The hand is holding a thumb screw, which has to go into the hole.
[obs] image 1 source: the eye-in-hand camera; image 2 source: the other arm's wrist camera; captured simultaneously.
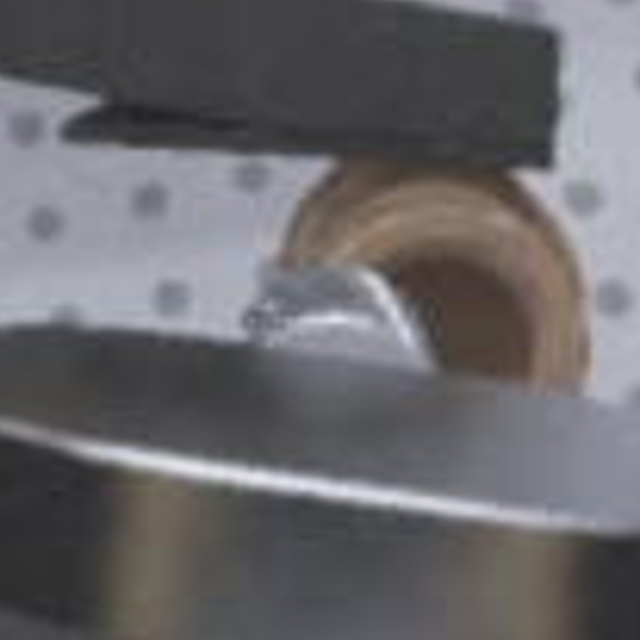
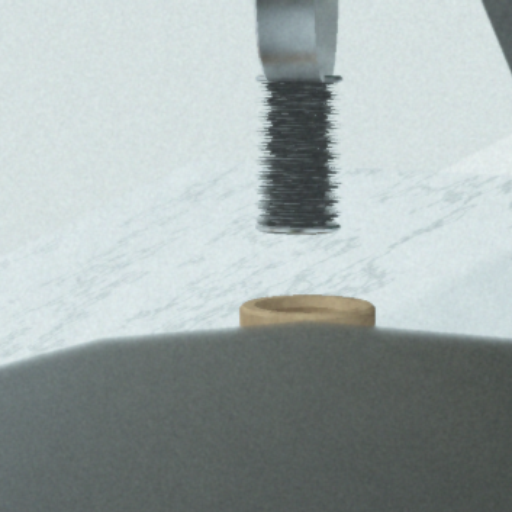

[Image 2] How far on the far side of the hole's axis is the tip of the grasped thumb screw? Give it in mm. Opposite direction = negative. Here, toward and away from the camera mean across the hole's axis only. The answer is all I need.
-6.4

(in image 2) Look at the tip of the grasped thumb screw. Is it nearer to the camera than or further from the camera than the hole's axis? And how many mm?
6.4 mm nearer

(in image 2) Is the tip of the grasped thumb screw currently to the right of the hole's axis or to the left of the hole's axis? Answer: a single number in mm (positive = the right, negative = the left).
-1.1
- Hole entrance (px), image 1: (444, 353)
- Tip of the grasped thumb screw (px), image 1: (329, 356)
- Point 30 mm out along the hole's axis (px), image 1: (487, 476)
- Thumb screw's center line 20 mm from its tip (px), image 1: (337, 443)
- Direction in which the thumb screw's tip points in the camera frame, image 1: [-0.02, 0.04, 1.00]
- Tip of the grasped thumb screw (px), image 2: (298, 230)
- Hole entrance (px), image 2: (307, 304)
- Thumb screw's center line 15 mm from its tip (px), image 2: (299, 93)
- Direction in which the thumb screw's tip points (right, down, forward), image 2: [-0.01, 0.98, 0.22]
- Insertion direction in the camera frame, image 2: [0.00, 0.97, 0.23]
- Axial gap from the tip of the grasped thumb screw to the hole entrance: 9.3 mm
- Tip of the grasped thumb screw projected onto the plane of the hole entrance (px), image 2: (298, 313)
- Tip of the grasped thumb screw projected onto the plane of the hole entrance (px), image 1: (327, 326)

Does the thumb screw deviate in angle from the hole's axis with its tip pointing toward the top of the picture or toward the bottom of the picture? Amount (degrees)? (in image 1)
1° up

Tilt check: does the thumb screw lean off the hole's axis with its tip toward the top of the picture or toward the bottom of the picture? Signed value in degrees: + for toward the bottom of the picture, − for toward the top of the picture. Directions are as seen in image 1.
-1

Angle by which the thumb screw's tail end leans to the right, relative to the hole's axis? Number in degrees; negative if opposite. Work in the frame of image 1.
0

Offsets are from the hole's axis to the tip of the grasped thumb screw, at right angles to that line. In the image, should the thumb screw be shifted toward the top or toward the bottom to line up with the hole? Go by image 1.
Toward the bottom

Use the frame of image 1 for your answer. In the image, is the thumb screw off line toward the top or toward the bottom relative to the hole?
Toward the top
